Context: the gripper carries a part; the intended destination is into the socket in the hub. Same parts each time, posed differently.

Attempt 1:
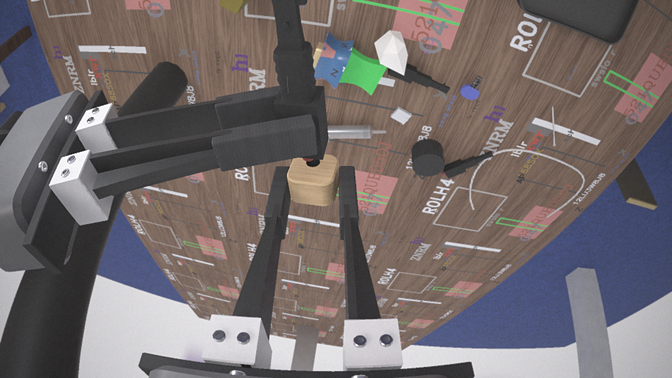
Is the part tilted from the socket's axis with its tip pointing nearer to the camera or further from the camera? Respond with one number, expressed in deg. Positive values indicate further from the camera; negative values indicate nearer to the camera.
5
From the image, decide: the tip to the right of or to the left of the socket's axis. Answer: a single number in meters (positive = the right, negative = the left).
-0.0019
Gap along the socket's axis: 0.0086 m

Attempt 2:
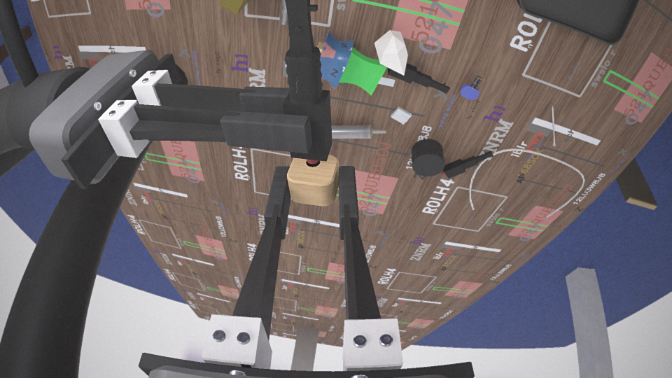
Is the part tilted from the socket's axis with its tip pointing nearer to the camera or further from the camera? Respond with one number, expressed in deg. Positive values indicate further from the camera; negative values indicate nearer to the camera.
0
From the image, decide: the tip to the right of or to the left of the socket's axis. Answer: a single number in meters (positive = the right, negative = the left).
0.0000
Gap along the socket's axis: 0.0016 m

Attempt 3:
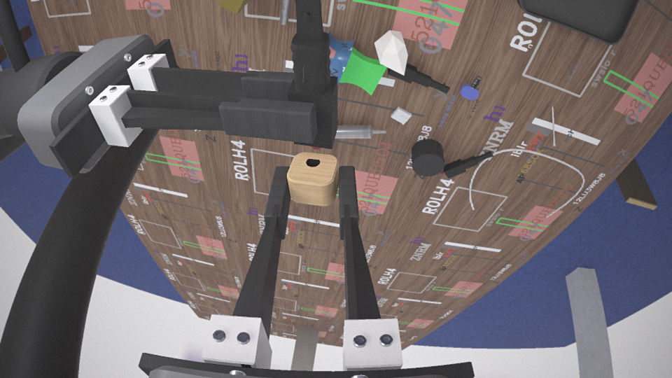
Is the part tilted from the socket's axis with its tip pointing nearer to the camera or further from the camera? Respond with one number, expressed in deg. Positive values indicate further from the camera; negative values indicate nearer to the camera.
9
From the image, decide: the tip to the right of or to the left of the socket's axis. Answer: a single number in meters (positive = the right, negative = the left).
0.0027
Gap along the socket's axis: 0.0119 m

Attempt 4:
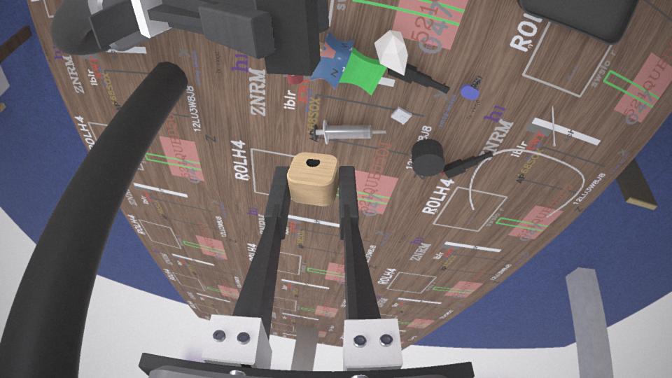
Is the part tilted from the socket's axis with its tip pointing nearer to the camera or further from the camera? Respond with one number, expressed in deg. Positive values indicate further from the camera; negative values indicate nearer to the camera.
0
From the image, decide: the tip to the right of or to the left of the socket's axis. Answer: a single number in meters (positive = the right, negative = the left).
-0.0038
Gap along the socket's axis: 0.0508 m

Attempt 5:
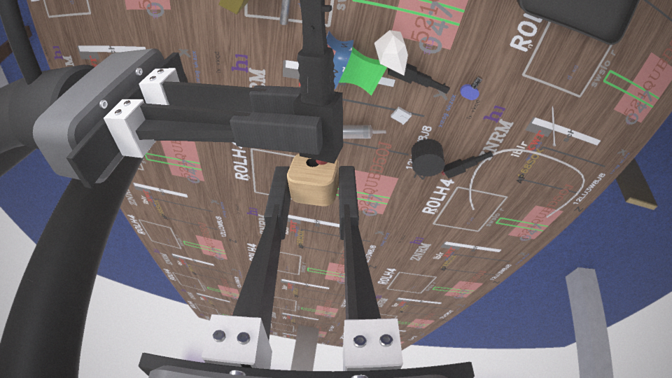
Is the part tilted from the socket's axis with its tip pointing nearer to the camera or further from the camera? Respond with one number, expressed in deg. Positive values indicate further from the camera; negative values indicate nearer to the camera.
0
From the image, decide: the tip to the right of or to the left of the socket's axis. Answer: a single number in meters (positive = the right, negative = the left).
0.0047
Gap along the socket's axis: 0.0015 m

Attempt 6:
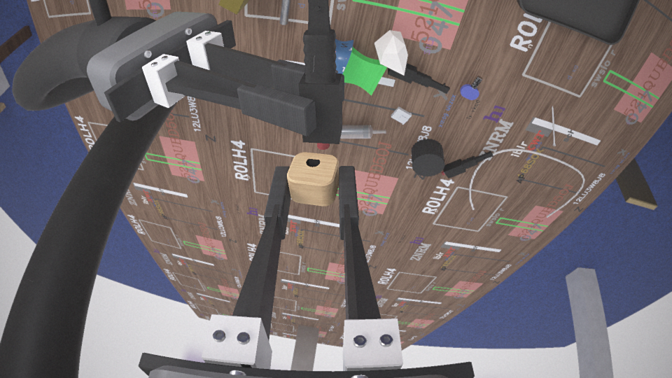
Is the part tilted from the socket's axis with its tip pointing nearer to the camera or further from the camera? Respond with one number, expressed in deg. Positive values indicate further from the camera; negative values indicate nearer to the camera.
-6
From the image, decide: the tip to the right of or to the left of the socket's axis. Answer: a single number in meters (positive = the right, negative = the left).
0.0059
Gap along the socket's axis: 0.0055 m

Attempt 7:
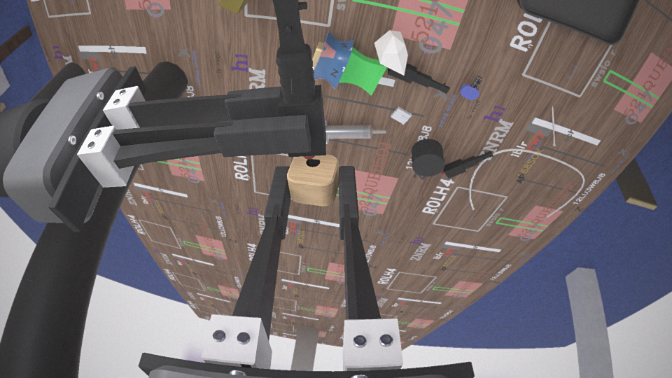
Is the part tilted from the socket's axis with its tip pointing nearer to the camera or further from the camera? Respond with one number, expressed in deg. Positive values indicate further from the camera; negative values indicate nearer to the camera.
5
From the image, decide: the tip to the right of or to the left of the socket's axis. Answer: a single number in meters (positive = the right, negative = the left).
-0.0015
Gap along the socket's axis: 0.0048 m

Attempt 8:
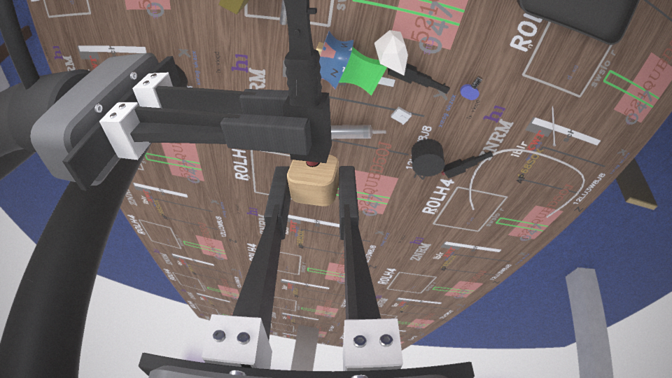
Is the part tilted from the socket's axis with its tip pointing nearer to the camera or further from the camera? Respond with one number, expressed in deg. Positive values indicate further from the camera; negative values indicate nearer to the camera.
0
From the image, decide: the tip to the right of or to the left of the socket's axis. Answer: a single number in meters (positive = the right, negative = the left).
-0.0002
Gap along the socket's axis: 0.0002 m
